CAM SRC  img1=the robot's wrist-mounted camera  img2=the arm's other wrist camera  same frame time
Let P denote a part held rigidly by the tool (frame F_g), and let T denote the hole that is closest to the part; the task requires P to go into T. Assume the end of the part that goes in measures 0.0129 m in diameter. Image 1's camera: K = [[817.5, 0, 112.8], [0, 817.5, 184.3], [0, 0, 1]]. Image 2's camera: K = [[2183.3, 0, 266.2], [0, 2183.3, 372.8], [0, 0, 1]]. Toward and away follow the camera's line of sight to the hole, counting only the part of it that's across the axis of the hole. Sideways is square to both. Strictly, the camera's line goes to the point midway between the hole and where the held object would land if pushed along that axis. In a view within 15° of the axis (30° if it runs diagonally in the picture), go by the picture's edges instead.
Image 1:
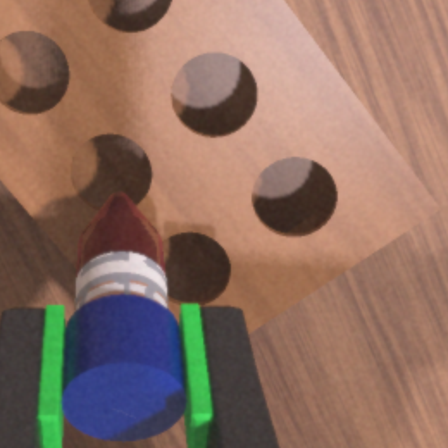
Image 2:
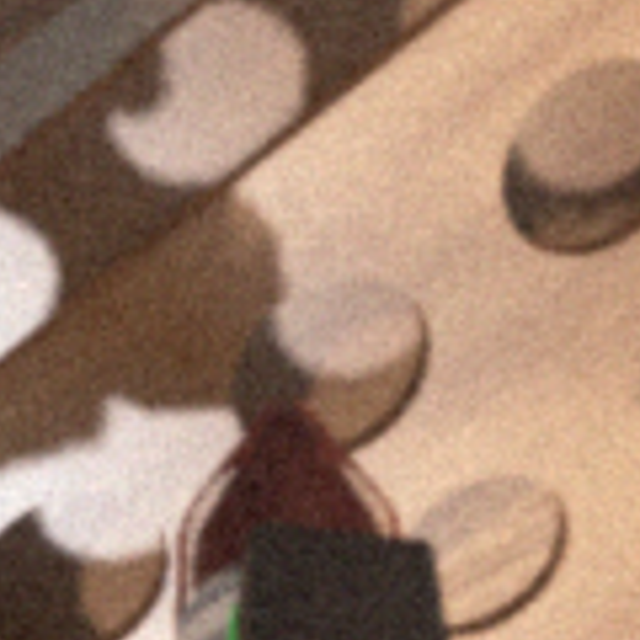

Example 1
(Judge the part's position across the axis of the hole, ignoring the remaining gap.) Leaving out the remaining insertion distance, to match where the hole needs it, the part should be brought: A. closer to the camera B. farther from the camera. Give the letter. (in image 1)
A
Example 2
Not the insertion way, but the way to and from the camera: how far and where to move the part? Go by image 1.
2.9 mm closer to the camera
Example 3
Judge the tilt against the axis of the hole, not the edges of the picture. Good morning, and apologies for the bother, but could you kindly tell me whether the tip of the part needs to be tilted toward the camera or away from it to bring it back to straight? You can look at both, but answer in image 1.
Away
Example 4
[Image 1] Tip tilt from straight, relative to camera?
17° toward the camera.
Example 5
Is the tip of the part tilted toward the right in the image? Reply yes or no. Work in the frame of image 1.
no
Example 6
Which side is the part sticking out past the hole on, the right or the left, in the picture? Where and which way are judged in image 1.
right
